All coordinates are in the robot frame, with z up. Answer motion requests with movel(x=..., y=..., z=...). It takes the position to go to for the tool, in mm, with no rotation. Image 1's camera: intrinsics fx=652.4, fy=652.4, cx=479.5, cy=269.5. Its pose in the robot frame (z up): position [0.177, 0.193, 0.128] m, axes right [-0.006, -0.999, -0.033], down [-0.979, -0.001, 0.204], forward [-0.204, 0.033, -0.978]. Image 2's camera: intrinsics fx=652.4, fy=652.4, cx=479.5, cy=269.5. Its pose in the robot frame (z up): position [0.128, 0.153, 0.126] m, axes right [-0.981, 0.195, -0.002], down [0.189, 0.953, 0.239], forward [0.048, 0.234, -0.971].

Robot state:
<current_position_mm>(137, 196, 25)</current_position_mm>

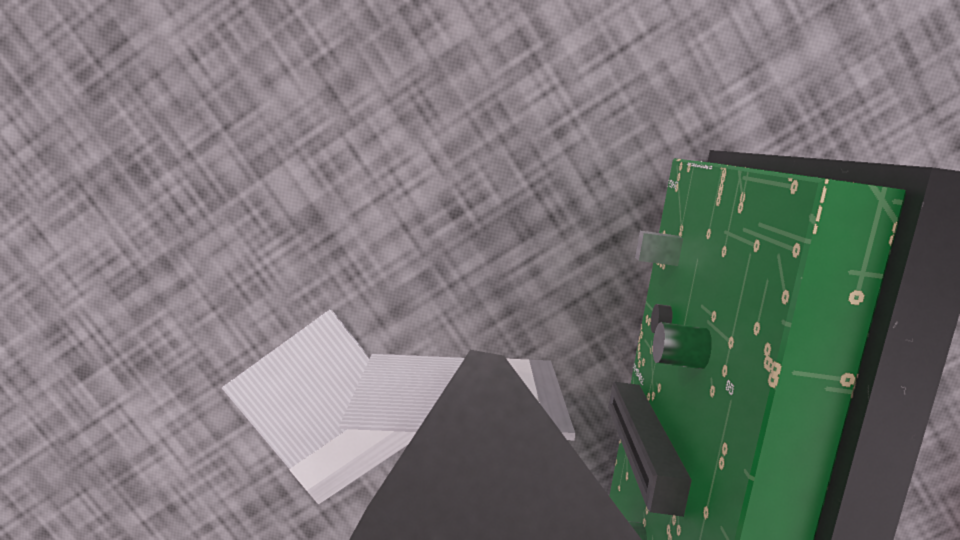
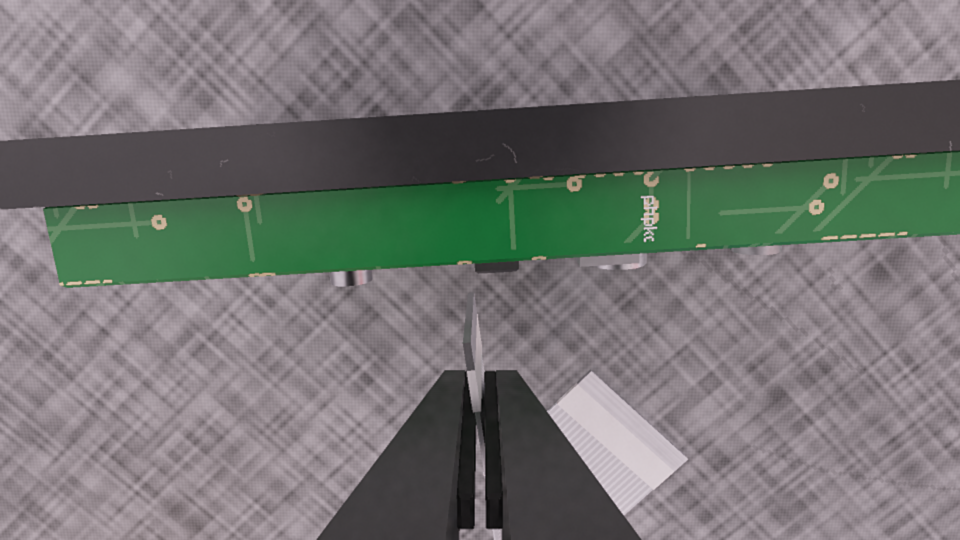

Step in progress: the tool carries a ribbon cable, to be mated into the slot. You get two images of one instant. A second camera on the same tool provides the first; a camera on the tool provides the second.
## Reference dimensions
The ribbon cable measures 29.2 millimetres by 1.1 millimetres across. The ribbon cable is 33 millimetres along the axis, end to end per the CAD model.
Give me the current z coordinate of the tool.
25 mm

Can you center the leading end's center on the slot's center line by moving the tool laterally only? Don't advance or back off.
movel(x=132, y=197, z=27)
